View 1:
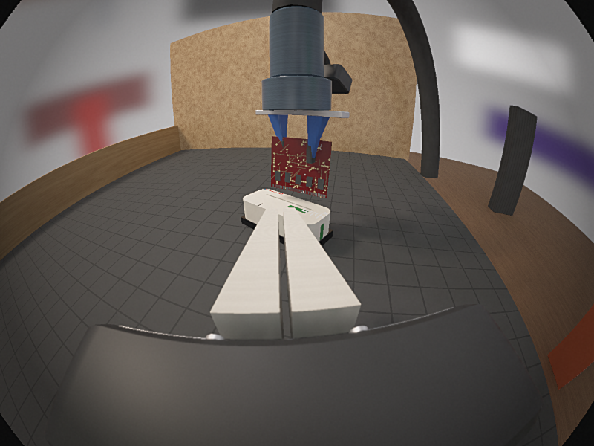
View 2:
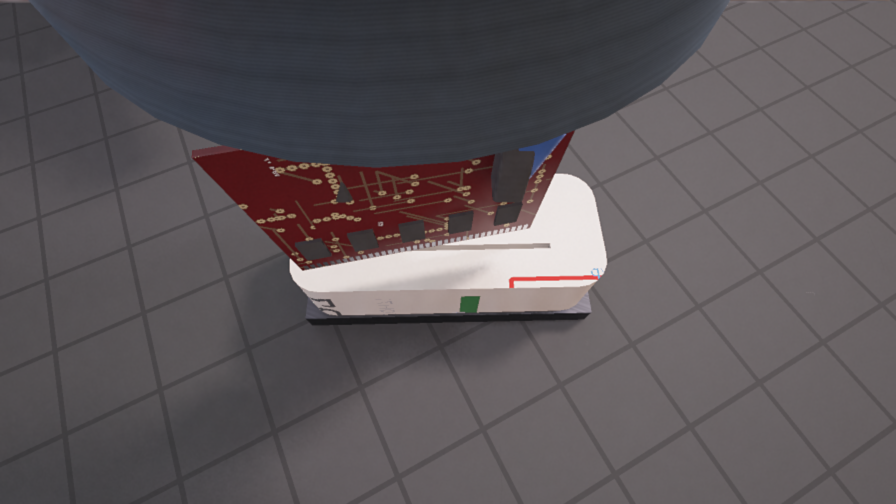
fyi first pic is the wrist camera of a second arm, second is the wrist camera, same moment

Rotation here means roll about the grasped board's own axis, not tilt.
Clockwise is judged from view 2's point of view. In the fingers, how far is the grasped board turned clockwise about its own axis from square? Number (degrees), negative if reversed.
-12
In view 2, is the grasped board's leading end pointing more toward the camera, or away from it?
Away
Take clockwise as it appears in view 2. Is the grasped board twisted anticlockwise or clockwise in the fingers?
Anticlockwise
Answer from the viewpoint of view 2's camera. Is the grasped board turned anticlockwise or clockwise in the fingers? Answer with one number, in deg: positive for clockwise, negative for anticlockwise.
-12
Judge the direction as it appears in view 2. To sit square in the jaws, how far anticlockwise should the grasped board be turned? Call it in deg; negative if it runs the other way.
-12
